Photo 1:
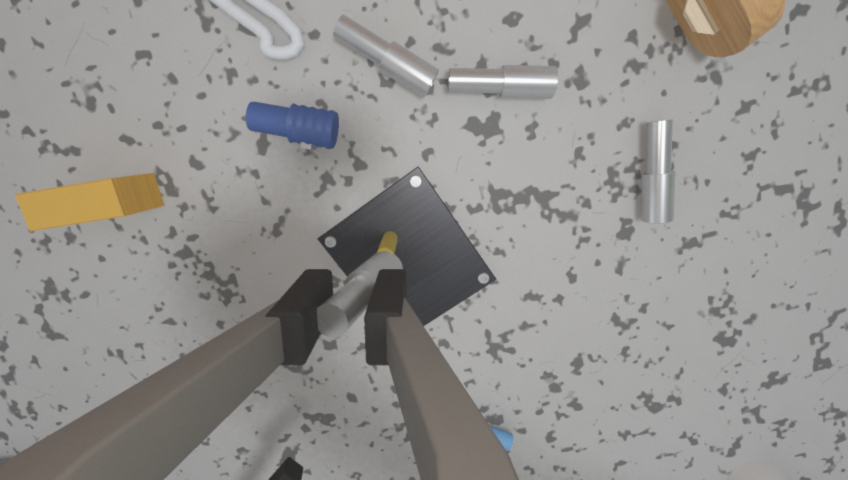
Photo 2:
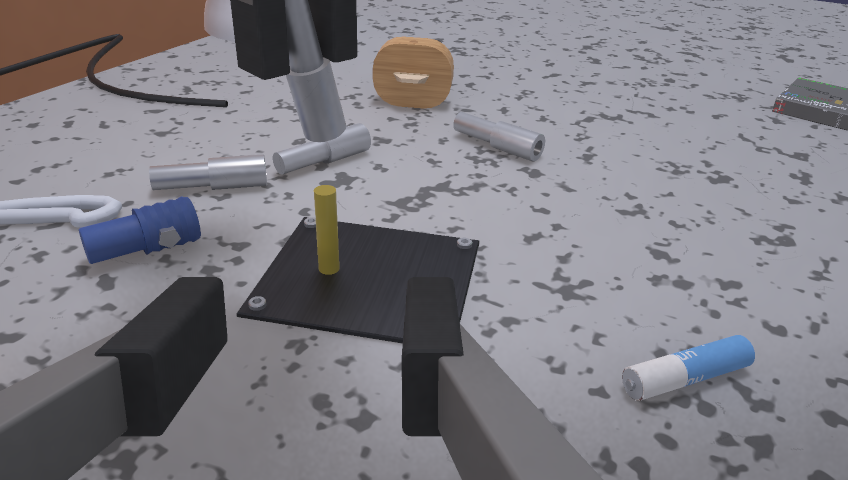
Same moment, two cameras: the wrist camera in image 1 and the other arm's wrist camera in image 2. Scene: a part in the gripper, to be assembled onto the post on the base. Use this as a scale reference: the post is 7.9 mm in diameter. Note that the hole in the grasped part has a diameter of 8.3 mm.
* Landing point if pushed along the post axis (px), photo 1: (389, 253)
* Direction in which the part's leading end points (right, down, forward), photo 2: [0.14, 0.73, 0.67]
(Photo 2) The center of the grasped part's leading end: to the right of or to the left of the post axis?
Right
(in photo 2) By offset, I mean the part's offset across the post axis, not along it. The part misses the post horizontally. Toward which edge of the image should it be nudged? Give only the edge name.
left
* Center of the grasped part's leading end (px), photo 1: (385, 268)
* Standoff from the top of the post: 22 mm
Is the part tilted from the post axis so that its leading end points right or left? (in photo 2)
Right
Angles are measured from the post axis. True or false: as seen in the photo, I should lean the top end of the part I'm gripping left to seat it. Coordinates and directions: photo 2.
False
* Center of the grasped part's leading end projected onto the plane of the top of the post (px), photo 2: (328, 186)
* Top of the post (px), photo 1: (384, 255)
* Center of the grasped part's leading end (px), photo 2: (325, 130)
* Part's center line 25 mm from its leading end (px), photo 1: (362, 290)
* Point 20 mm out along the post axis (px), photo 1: (380, 269)
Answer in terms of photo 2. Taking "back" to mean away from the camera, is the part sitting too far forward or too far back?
too far back
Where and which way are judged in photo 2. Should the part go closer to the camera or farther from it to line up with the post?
Closer
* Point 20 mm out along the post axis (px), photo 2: (322, 137)
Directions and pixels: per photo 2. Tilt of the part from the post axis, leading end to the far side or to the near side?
Far side
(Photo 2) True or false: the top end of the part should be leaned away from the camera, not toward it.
True
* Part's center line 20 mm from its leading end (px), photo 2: (310, 77)
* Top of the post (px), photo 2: (324, 190)
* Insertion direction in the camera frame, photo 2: [-0.03, 0.84, 0.54]
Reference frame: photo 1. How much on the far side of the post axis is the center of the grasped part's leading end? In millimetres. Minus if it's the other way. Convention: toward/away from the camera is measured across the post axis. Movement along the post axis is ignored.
-2
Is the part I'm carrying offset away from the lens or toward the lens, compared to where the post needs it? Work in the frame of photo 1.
It's offset toward the lens.
